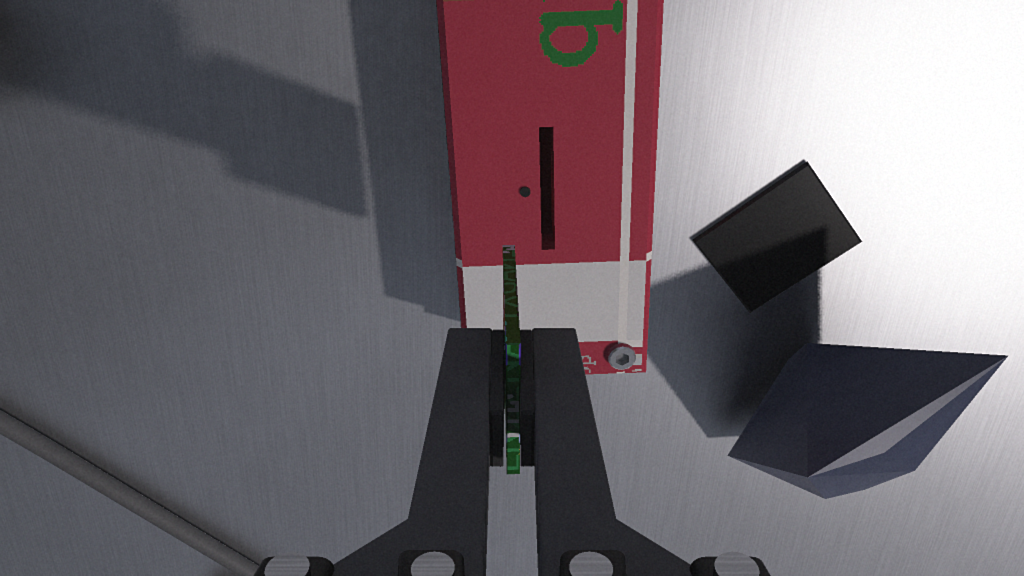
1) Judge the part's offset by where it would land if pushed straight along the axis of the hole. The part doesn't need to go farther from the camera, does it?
No, it doesn't.
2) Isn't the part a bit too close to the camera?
No
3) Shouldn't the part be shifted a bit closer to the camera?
Yes
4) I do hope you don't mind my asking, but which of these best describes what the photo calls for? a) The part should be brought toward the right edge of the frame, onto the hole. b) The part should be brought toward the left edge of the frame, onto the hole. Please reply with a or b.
a
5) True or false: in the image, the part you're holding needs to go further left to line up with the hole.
False
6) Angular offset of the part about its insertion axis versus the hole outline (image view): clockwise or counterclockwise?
clockwise
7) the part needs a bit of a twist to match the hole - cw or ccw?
ccw
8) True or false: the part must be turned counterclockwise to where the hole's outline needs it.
True
